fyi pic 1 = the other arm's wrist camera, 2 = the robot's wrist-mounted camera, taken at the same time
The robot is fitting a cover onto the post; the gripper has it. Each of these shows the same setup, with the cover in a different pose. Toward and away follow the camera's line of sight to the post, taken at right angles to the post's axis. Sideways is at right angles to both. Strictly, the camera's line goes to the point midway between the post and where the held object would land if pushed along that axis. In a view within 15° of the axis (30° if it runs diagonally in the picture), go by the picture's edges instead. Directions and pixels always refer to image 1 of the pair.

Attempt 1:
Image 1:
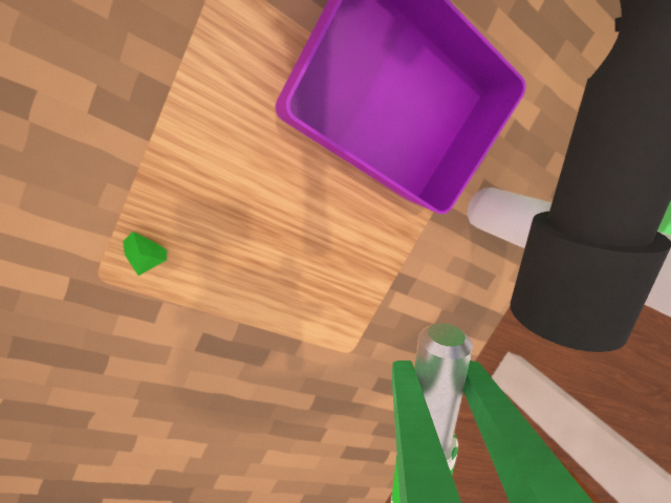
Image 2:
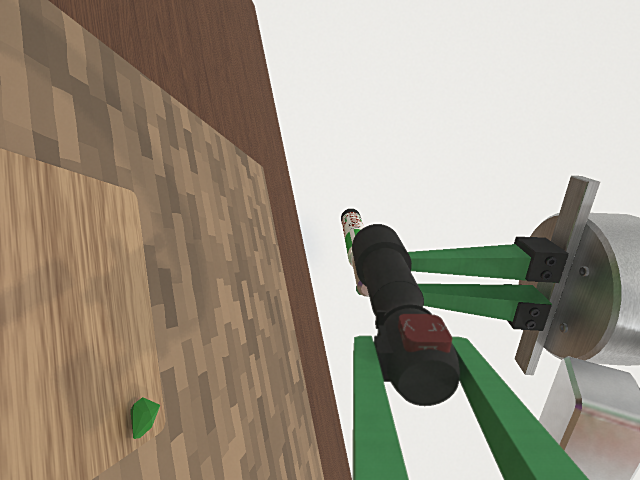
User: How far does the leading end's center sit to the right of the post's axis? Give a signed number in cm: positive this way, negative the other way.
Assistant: +2.35
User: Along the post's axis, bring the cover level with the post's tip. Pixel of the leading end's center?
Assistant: (558, 335)

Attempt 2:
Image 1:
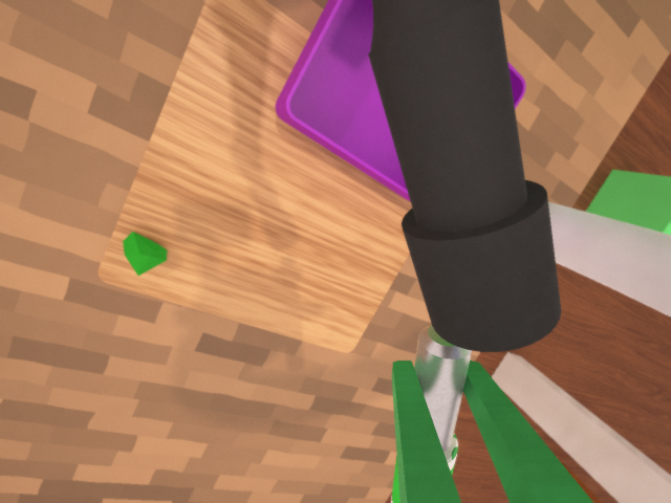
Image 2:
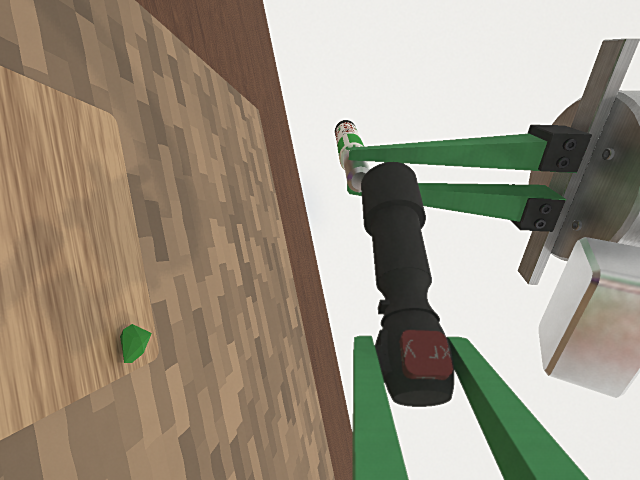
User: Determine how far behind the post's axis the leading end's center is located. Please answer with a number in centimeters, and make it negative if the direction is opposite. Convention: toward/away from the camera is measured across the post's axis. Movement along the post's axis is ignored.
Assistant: -0.78
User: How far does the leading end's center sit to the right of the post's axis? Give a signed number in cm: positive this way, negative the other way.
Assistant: +0.79
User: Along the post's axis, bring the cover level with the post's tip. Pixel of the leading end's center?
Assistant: (477, 365)

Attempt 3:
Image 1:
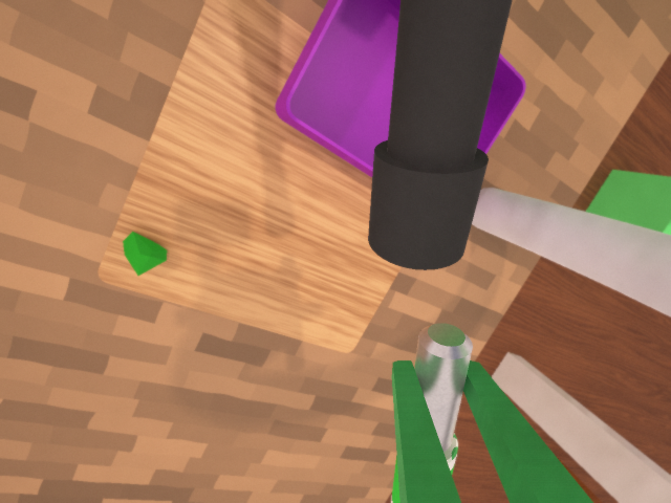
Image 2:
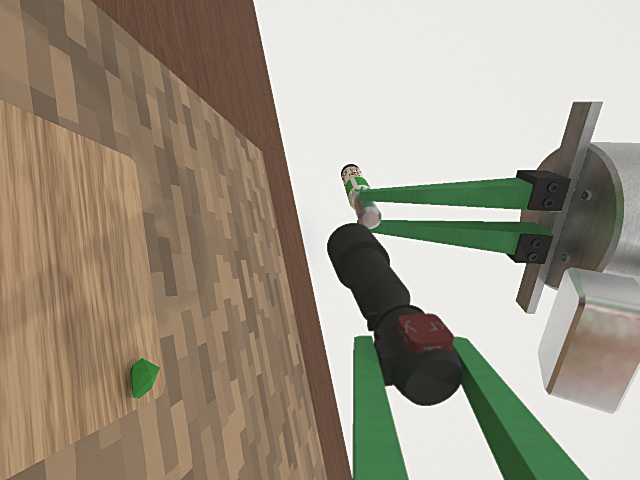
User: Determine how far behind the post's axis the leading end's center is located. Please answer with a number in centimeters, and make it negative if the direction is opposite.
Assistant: +0.93
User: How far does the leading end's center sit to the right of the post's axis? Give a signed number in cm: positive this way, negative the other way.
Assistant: -1.04
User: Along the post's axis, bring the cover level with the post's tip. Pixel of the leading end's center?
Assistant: (408, 306)
